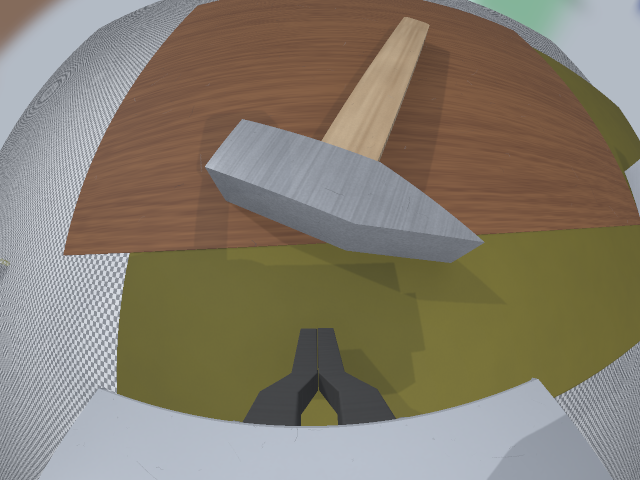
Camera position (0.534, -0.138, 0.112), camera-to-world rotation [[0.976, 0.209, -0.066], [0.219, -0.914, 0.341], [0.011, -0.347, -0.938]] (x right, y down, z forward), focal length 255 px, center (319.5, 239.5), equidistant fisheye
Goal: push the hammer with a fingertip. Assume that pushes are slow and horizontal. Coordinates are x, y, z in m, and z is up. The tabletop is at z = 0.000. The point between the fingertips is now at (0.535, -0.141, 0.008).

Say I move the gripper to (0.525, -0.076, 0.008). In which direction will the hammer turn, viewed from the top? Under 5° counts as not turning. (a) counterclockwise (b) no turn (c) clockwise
b

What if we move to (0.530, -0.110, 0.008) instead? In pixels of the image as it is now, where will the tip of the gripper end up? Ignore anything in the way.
(320, 261)

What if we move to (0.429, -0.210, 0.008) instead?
(93, 389)

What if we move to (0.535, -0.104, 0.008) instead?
(336, 251)
